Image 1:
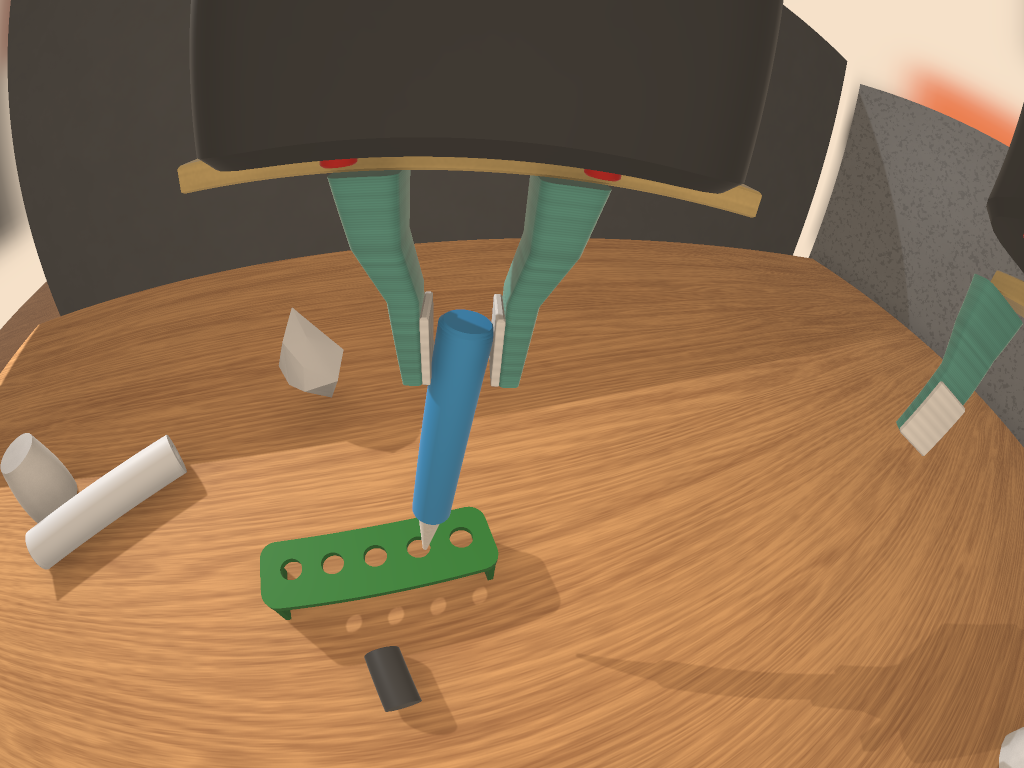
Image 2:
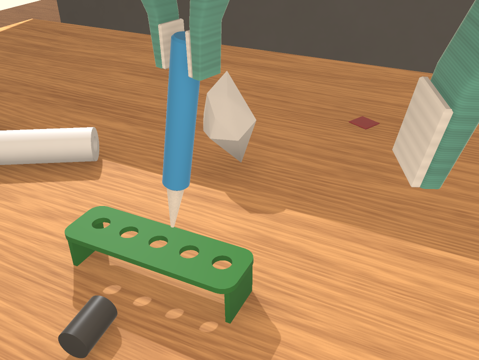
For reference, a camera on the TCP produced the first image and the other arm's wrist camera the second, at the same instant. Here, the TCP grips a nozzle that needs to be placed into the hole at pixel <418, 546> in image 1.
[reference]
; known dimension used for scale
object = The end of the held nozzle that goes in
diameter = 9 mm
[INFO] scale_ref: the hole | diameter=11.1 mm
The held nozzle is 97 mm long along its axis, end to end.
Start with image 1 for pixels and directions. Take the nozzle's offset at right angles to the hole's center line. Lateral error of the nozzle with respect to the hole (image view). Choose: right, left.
Right

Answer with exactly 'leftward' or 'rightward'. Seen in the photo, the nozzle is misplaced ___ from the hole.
rightward

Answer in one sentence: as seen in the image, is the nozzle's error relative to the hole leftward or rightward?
Its error is rightward.

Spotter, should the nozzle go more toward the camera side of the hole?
No

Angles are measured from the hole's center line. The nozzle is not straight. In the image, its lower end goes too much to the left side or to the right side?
left

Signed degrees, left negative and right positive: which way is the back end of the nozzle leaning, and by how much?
+9.2°

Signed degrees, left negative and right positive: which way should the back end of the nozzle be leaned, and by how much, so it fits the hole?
-9.2°
